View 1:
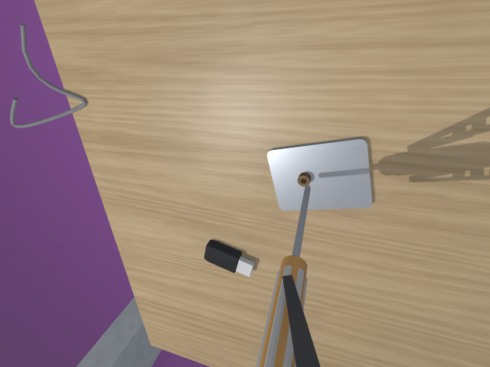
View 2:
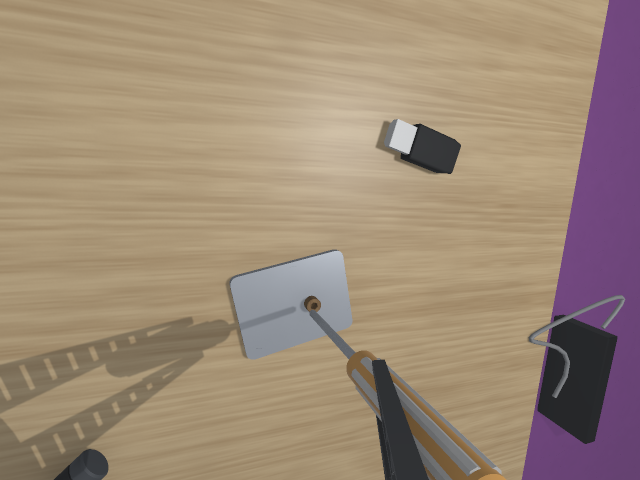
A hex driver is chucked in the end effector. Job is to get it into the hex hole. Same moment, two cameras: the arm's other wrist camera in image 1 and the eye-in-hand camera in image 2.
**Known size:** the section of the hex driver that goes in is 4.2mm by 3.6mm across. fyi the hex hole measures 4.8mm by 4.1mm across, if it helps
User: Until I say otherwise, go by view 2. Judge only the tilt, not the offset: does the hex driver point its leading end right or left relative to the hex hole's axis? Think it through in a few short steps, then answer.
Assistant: Leading end at (312, 312)
50 mm back along its center line: (342, 345)
If it were straight, that would be at (347, 353)
The difference has a component of 5.5 px left
At about 2.01 px/mm, that's 5.5 / 2.01 = 2.7 mm
Its back end leans asin(2.7 / 50) = 3° that way, so its leading end points right
Answer: Right
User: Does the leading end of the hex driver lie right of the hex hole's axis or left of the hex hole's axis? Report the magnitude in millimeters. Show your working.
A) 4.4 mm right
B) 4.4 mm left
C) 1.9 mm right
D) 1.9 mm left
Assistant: Leading end at (312, 312), hex hole at (314, 306)
Gap along the axis ≈ 8.8 mm
Pushed straight in, it lands at (307, 307)
Its miss has a component of 6.9 px left
Scale that way ≈ 1.56 px/mm
Offset = 6.9 / 1.56 = 4.4 mm
Answer: B
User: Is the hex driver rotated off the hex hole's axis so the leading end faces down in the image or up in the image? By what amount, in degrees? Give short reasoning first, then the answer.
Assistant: Leading end at (312, 312)
50 mm back along its center line: (342, 345)
If it were straight, that would be at (347, 353)
The difference has a component of 8.8 px up in the image
At about 1.97 px/mm, that's 8.8 / 1.97 = 4.5 mm
Its back end leans asin(4.5 / 50) = 5° that way, so its leading end points down in the image
Answer: Down, 5°
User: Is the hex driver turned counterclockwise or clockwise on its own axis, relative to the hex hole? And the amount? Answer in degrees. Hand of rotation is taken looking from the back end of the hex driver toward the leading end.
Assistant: Can't tell exactly from this view: probably between 7° clockwise and 30° counterclockwise. A closer look or another angle would help.
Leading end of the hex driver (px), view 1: (307, 187)
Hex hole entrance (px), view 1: (303, 181)
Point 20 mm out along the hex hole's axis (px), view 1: (298, 194)
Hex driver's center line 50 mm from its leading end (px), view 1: (299, 235)
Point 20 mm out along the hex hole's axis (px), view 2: (326, 319)
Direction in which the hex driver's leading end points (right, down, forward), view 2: [-0.30, -0.11, 0.95]
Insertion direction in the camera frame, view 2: [-0.35, -0.20, 0.92]
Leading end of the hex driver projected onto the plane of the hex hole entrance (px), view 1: (309, 181)
